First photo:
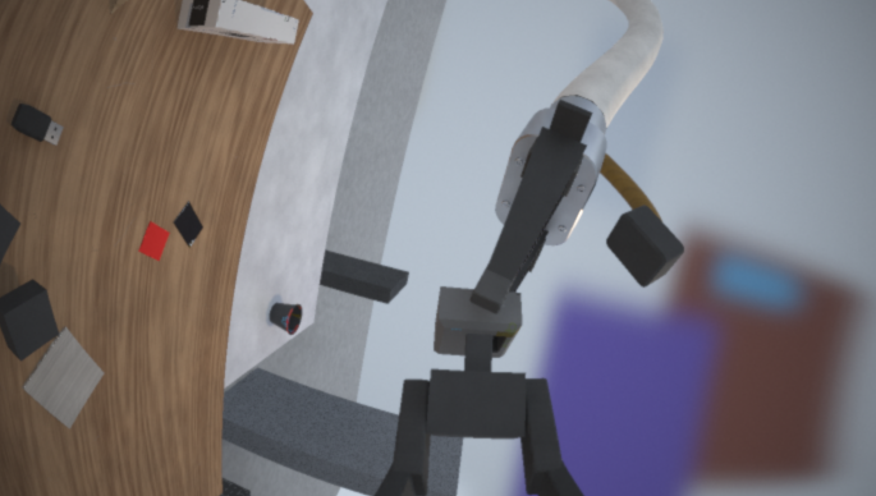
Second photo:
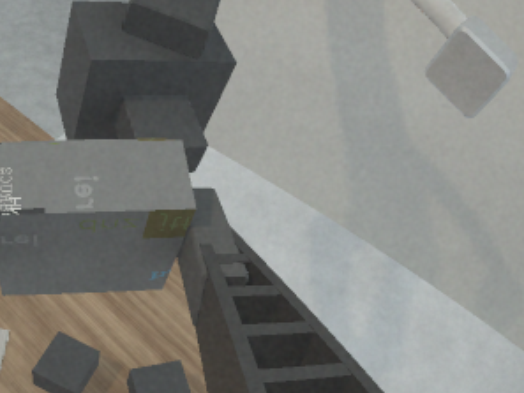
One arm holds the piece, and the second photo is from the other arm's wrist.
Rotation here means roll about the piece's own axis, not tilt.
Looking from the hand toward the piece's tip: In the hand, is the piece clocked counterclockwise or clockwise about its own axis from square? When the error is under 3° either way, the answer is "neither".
neither
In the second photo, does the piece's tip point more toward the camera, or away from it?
Toward
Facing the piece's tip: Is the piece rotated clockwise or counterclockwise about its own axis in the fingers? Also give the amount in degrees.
0°
